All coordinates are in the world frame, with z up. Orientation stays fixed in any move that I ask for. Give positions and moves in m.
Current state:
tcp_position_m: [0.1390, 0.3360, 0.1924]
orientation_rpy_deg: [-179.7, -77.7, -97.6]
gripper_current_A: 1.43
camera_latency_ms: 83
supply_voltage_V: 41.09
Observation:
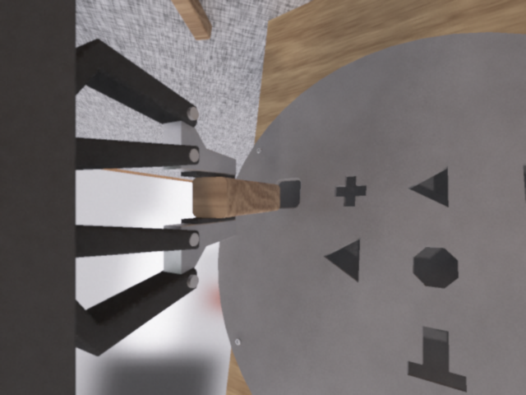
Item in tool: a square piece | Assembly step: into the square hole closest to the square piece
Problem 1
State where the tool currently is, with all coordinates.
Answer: [0.1390, 0.3360, 0.1924]
